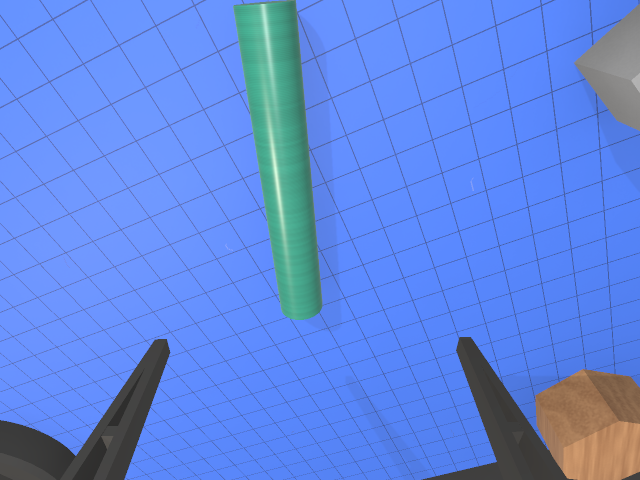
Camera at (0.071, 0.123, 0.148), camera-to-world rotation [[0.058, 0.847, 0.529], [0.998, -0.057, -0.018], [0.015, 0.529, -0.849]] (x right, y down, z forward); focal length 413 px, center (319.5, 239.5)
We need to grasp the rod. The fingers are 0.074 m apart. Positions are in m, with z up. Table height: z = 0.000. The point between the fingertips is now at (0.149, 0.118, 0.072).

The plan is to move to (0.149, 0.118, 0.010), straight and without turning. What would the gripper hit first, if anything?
Nothing

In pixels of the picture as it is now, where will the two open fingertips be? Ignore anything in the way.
(216, 224) and (409, 223)

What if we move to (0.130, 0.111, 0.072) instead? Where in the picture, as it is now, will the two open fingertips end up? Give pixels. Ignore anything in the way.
(118, 288) and (437, 286)
